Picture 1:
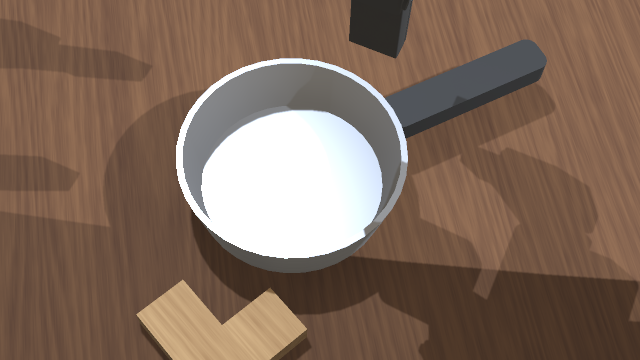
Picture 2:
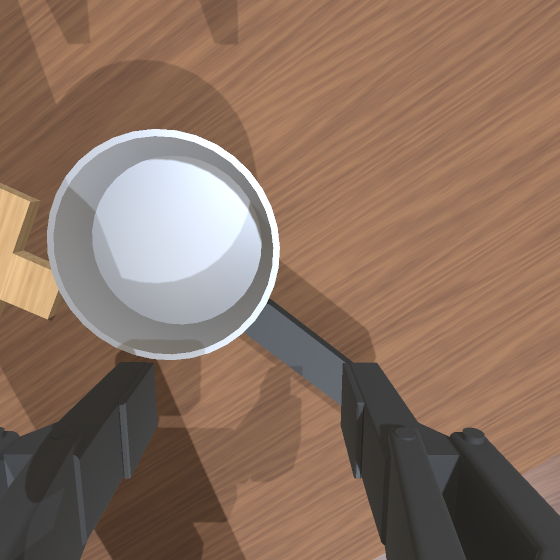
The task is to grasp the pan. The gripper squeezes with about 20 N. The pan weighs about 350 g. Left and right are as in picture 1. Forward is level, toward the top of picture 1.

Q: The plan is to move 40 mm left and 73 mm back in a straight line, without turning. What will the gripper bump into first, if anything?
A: Nothing
